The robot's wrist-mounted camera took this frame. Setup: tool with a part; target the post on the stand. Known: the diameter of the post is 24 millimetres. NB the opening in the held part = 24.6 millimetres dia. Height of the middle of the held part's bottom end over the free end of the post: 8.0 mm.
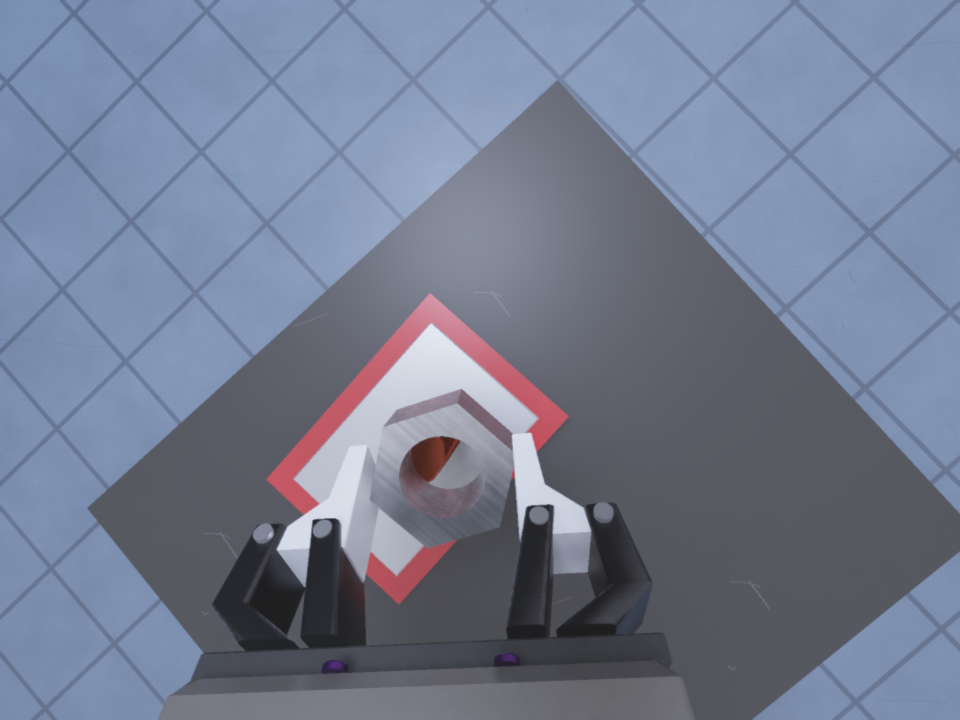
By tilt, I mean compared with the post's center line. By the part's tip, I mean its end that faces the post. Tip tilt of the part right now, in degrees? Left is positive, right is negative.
+2°

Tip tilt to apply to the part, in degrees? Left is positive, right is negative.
-2°

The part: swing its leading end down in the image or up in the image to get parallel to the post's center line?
down

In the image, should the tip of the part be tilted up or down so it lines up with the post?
down

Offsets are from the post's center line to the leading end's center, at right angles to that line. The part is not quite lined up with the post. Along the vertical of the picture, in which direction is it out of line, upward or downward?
Upward

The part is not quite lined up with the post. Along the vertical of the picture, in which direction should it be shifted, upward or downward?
Downward

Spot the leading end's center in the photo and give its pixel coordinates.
(448, 453)

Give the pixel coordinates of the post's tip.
(411, 454)

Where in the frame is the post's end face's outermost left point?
(380, 453)

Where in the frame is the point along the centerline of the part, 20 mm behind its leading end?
(442, 477)

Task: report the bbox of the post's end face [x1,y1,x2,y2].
[380, 423, 442, 485]

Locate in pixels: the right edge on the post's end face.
(442, 454)

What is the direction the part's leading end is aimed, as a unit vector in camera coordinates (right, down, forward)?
[0.02, -0.15, 0.99]

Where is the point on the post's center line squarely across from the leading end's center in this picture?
(405, 458)

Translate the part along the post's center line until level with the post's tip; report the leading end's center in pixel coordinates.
(451, 448)
